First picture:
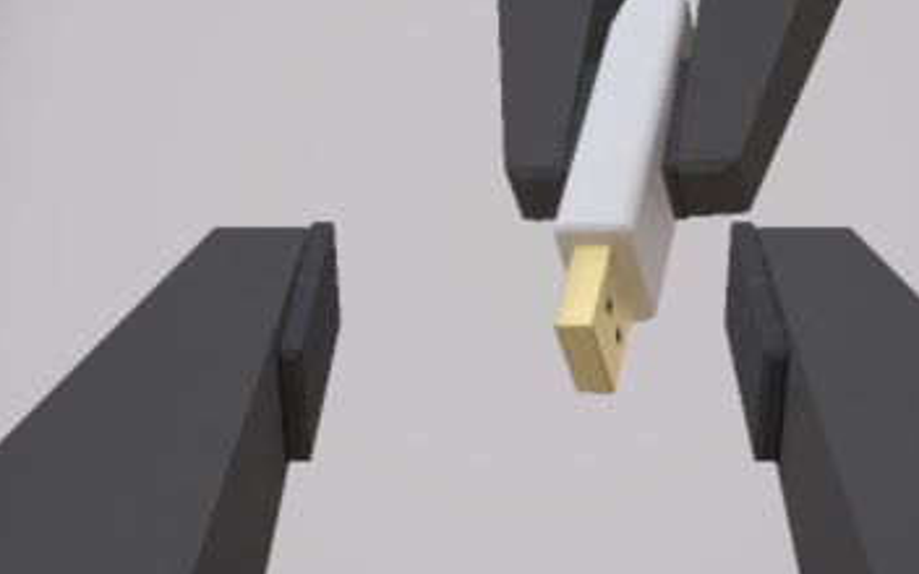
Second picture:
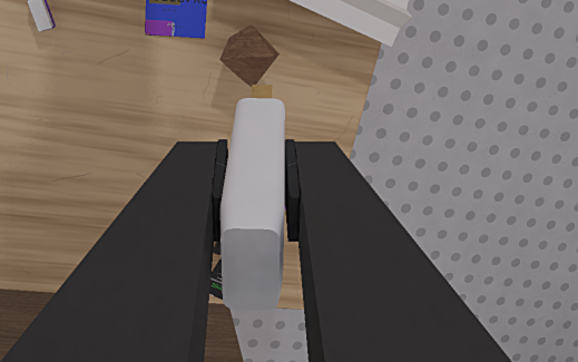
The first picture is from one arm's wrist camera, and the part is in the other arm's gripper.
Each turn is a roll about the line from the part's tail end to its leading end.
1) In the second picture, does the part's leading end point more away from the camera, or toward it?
Away
